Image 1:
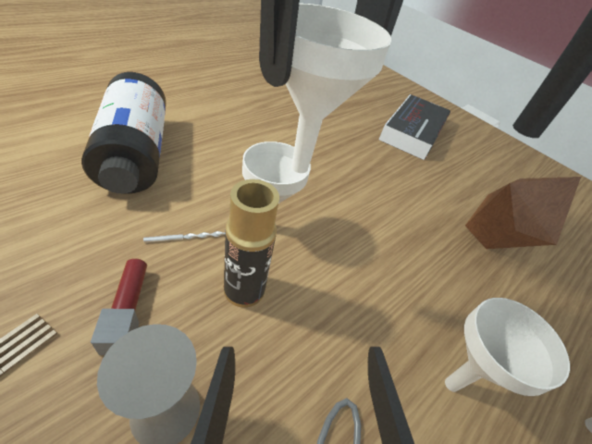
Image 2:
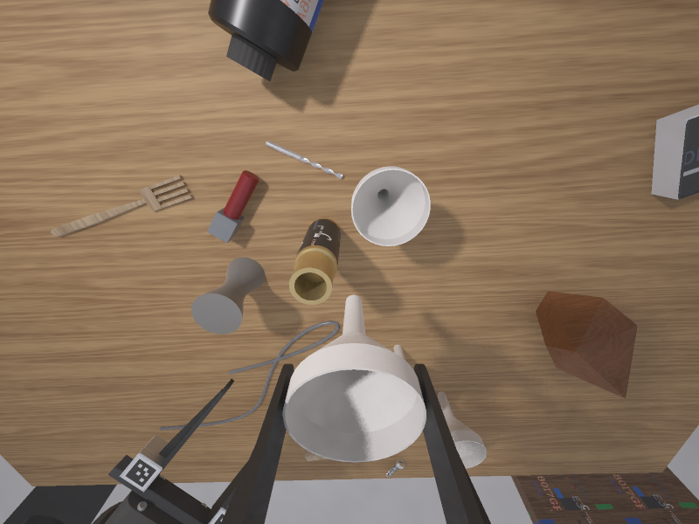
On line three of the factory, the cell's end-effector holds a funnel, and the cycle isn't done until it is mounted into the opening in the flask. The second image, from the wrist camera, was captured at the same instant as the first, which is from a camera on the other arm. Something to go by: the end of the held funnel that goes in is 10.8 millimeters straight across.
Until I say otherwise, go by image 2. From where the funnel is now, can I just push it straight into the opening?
No. Move the funnel 0.0248 m left. Then slide it straight in.
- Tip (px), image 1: (299, 168)
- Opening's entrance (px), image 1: (255, 195)
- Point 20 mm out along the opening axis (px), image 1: (258, 163)
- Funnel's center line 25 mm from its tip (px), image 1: (309, 125)
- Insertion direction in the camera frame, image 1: [-0.17, 0.67, 0.72]
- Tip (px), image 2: (353, 301)
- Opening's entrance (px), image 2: (310, 286)
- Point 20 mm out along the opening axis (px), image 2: (305, 307)
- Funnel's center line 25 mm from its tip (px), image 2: (353, 332)
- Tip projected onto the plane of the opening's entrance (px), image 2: (353, 291)
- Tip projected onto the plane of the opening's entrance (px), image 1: (296, 183)
